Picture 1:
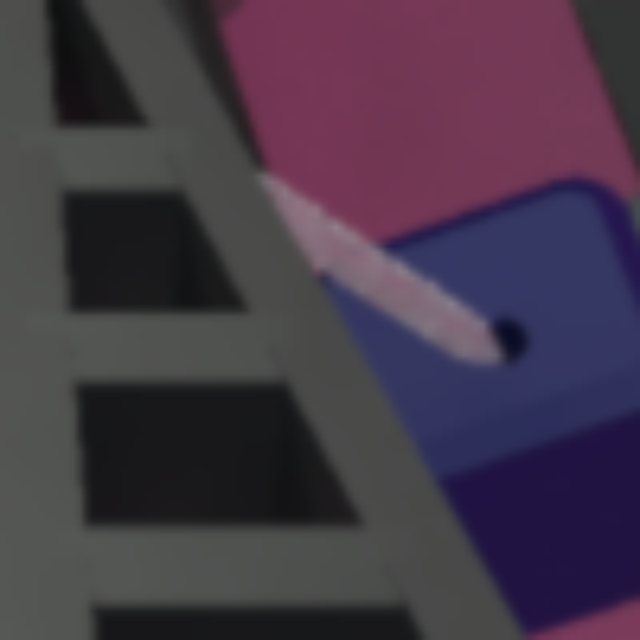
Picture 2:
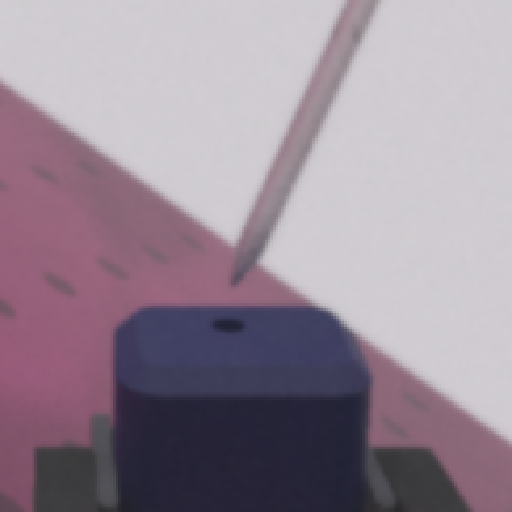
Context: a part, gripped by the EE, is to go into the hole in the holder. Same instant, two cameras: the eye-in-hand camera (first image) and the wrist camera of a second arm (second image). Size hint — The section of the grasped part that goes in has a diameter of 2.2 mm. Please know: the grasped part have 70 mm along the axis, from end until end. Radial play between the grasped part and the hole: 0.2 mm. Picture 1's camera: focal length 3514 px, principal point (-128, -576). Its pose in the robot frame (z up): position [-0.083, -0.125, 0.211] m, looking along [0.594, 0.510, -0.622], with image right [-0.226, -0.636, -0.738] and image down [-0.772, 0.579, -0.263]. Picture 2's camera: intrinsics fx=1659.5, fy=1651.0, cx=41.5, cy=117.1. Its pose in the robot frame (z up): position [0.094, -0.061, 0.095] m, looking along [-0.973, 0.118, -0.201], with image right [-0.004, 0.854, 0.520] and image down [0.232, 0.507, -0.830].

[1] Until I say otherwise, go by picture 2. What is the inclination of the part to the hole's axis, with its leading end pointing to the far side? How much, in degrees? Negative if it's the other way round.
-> 3

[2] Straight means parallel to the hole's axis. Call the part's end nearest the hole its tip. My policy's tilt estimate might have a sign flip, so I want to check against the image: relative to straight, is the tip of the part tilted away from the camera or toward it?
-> The tip is tilted away from the camera.

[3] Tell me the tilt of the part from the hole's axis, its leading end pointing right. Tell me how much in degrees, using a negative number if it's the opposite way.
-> -20

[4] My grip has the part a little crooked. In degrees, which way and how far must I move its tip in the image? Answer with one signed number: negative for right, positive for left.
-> -20°

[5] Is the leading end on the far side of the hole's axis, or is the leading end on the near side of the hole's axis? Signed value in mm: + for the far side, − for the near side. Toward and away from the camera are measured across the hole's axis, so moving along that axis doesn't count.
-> 2

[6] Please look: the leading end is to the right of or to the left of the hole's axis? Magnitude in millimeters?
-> 0 mm

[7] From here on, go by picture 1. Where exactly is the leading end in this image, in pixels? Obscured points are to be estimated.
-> (501, 359)

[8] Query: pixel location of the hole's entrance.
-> (505, 341)

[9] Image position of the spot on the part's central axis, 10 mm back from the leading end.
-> (394, 289)

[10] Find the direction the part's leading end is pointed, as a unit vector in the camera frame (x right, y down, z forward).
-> [0.62, 0.50, 0.60]

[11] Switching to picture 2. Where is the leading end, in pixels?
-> (232, 286)

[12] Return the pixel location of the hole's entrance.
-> (228, 325)

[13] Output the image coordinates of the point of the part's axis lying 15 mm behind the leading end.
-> (312, 111)

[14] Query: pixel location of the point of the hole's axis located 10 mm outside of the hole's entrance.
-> (233, 198)

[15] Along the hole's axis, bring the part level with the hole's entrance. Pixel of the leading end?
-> (231, 314)

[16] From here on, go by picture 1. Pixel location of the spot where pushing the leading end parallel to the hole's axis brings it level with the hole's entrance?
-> (509, 377)
